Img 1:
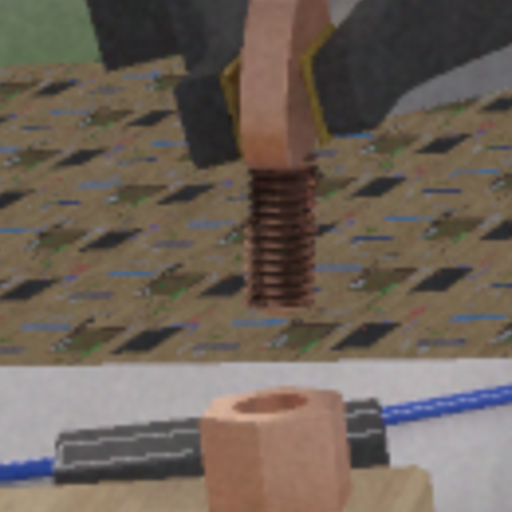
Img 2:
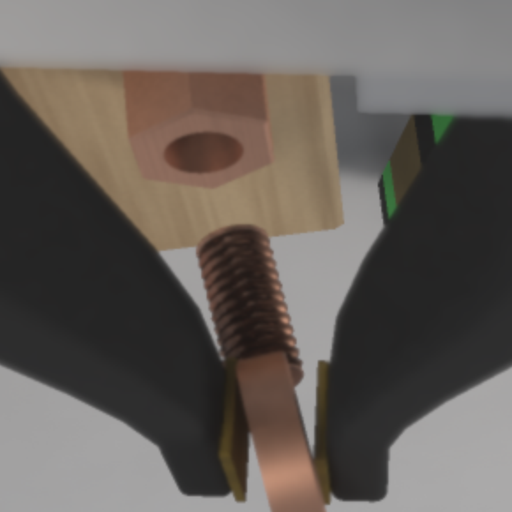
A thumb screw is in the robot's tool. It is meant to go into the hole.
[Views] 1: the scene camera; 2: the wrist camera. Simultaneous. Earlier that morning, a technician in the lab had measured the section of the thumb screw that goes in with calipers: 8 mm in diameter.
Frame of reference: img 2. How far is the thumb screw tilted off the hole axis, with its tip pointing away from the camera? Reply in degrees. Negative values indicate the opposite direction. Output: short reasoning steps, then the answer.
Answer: If it were straight, the thumb screw would be seen about 63° from end-on
It's seen about 63° from end-on
Its back end leans 63 - 63 = 0°
Answer: 0

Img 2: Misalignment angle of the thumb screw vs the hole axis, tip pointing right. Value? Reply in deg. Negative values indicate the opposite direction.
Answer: -7

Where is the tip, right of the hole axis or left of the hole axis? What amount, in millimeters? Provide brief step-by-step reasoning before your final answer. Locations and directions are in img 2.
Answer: Tip at (231, 242), hole at (203, 153)
Gap along the axis ≈ 10.9 mm
Pushed straight in, it lands at (222, 150)
Its miss has a component of 18.9 px right
Scale that way ≈ 9.42 px/mm
Offset = 18.9 / 9.42 = 2.0 mm
Answer: right, 2.0 mm
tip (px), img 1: (279, 305)
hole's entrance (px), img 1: (270, 403)
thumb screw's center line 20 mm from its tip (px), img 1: (284, 122)
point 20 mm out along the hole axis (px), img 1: (252, 224)
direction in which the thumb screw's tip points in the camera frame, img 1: [-0.01, 0.94, 0.34]
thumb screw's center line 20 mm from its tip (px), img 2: (275, 416)
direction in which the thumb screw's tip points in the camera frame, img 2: [-0.25, -0.92, 0.31]
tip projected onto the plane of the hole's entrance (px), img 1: (289, 402)

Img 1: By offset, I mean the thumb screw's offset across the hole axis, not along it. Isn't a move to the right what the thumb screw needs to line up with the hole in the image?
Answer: No

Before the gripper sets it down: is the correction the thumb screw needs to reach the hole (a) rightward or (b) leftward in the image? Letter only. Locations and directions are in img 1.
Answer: b
